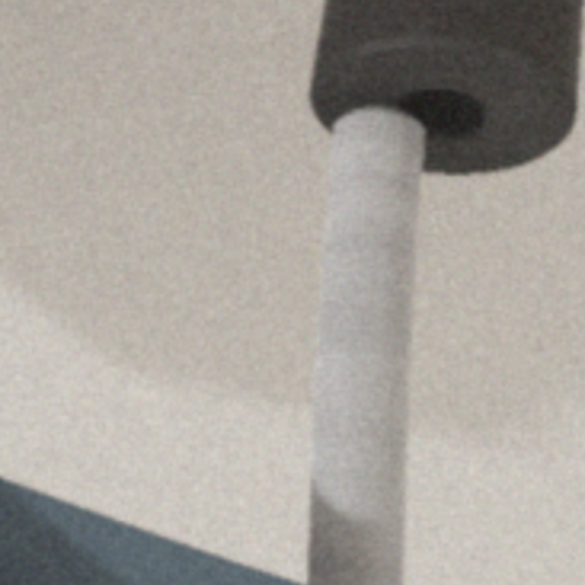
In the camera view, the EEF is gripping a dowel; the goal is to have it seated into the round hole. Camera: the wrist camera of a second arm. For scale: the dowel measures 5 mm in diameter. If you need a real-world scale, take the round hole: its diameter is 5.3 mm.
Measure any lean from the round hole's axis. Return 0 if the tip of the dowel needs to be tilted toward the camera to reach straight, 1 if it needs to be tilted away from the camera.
1
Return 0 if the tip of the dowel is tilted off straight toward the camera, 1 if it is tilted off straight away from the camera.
0
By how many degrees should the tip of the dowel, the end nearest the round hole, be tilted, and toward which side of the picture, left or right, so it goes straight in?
2° to the right
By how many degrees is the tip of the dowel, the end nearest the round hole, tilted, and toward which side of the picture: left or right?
2° to the left
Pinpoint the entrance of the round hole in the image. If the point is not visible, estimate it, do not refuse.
[441, 116]
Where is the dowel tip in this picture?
[380, 122]
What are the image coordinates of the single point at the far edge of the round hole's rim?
[438, 138]
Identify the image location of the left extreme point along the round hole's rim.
[394, 111]
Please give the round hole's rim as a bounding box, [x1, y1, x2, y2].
[394, 91, 489, 139]
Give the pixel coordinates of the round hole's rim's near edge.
[445, 91]
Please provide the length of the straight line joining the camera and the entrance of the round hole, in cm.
7.5 cm
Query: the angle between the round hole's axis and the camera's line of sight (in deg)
60 degrees
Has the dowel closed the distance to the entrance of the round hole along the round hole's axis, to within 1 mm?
Yes
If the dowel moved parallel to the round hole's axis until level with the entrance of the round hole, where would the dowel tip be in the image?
[381, 110]
